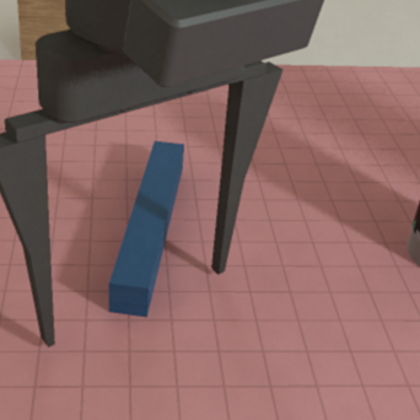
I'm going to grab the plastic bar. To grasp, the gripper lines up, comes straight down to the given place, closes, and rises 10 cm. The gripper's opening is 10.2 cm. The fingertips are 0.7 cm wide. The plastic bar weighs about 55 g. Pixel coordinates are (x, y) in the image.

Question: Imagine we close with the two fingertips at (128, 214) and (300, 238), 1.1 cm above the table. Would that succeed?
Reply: Yes
